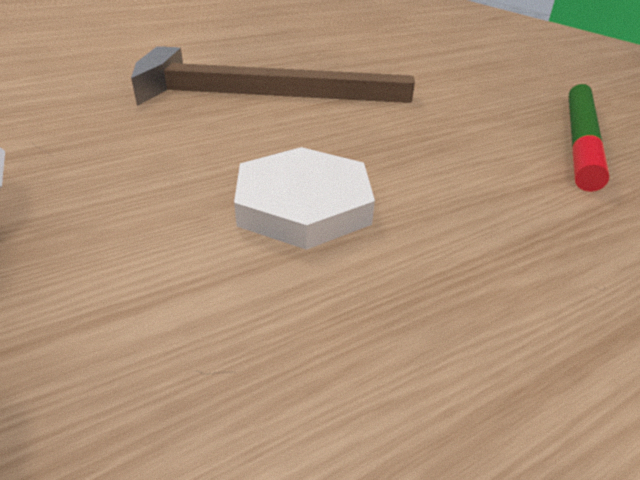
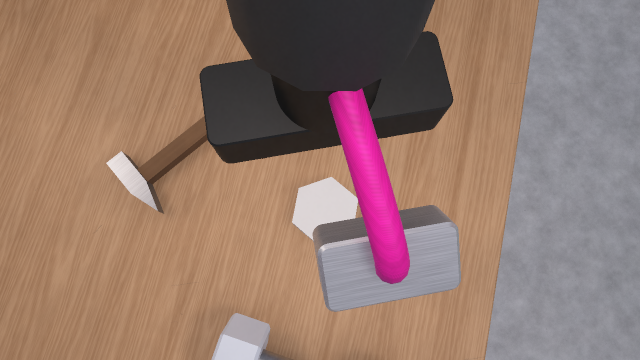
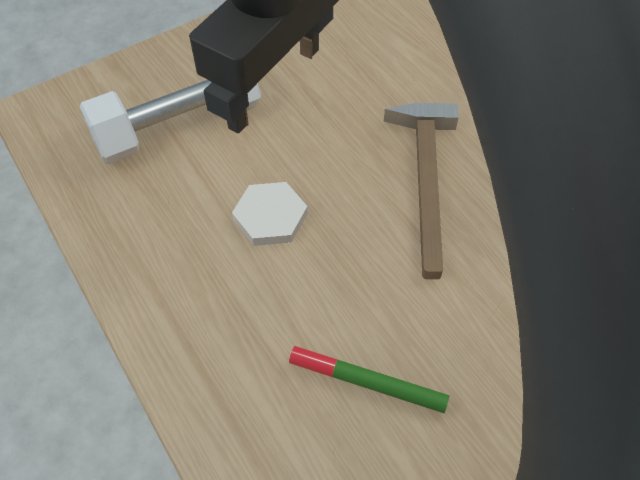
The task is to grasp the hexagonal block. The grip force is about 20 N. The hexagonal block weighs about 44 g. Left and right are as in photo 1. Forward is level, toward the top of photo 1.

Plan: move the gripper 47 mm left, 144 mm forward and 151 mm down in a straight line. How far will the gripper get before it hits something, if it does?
All the way
